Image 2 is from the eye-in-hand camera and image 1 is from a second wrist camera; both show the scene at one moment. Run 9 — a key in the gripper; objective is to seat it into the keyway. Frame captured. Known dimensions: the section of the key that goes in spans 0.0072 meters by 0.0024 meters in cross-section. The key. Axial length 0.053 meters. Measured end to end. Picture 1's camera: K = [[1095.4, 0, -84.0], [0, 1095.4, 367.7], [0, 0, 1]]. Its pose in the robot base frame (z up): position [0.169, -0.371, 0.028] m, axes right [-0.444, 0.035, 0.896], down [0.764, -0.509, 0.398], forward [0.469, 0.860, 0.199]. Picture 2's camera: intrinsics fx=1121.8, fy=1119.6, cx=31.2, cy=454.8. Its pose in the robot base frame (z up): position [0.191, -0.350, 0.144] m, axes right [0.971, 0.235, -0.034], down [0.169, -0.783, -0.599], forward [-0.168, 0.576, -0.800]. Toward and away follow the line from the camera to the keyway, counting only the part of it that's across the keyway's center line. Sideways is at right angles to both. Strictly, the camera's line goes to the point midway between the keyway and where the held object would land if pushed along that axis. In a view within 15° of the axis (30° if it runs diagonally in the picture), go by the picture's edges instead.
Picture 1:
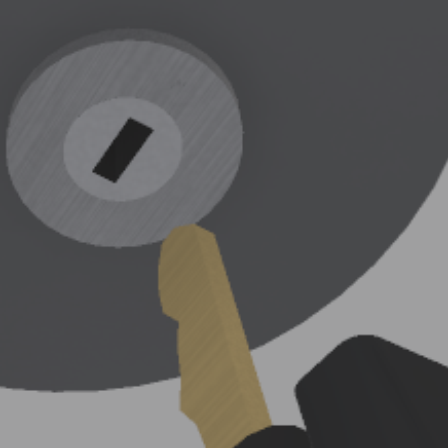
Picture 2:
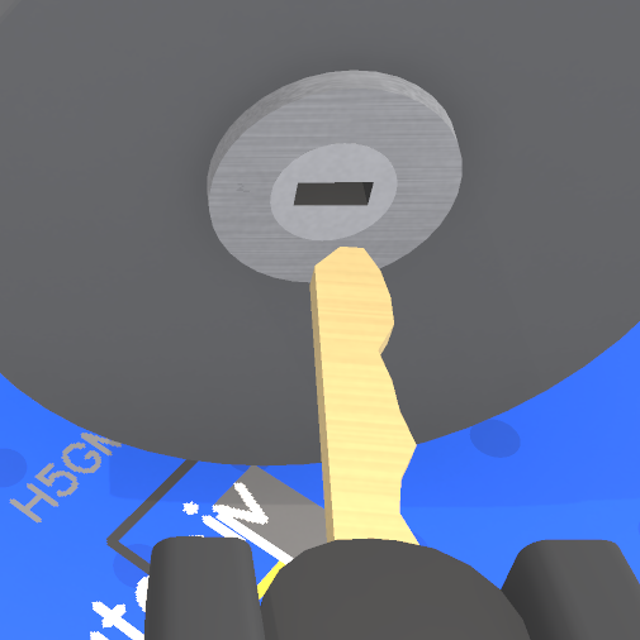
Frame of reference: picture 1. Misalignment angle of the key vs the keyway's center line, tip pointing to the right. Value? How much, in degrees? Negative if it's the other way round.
-5
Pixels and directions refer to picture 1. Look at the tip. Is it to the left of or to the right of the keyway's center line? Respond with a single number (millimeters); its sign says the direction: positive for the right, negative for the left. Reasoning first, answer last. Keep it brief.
Tip at [178, 240], keyway at [122, 150]
Gap along the axis ≈ 15.5 mm
Pushed straight in, it lands at [170, 162]
Its miss has a component of 47.6 px to the right
Scale that way ≈ 9.12 px/mm
Offset = 47.6 / 9.12 = 5.2 mm
Final answer: 5.2
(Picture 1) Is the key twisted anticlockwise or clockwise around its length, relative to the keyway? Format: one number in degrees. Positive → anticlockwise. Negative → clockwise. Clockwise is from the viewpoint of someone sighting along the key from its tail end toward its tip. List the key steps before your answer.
Across its tip, its midline runs from [171, 248] to [184, 232]
Matched to the keyway, that would run from [172, 248] to [184, 232]
So it's rolled about 2° clockwise
Final answer: -2
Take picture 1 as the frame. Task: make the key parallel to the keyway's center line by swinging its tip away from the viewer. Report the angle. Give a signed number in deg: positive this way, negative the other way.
-2
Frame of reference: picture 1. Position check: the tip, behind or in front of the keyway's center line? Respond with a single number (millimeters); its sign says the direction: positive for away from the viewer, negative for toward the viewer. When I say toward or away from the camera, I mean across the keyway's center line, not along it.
2.1
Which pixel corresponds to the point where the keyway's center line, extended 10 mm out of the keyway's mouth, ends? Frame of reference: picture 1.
[123, 198]
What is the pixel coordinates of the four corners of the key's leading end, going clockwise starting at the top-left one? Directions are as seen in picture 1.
[174, 227], [194, 237], [181, 252], [162, 243]
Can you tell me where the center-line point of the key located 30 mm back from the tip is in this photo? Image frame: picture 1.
[228, 436]
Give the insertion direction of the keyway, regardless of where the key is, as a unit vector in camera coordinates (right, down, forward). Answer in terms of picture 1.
[0.12, -0.65, 0.75]
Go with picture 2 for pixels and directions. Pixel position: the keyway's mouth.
[333, 193]
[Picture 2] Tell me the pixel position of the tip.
[349, 257]
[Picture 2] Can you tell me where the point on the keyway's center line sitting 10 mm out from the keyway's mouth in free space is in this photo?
[345, 259]
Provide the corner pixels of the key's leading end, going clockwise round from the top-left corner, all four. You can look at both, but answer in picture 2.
[340, 246], [363, 248], [357, 267], [335, 266]
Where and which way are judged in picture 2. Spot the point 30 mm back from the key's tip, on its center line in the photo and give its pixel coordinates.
[375, 512]
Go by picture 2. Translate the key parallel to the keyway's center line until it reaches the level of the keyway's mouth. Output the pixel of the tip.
[328, 152]
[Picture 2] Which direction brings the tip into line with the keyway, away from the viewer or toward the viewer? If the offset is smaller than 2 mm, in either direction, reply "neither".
Away
